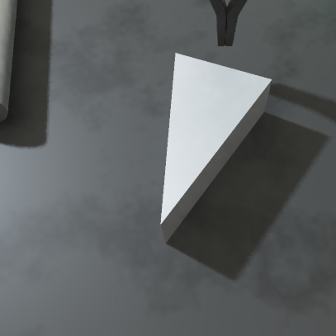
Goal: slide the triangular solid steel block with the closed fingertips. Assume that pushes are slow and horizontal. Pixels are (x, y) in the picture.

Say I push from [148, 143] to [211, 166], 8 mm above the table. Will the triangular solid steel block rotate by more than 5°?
Yes.
